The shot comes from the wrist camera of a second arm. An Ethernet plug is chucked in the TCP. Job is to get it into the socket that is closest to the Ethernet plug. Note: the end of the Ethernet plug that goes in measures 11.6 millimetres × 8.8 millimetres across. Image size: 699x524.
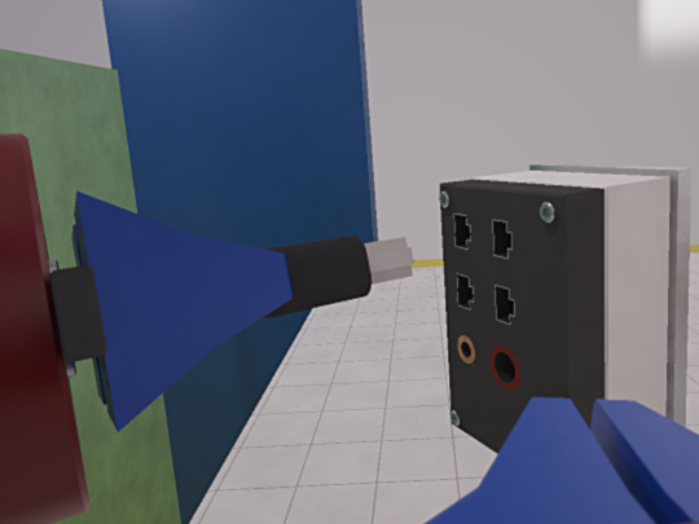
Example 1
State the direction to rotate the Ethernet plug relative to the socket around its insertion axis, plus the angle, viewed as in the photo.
clockwise, 15°

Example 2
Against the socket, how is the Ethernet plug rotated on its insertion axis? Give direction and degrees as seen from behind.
Anticlockwise 15°
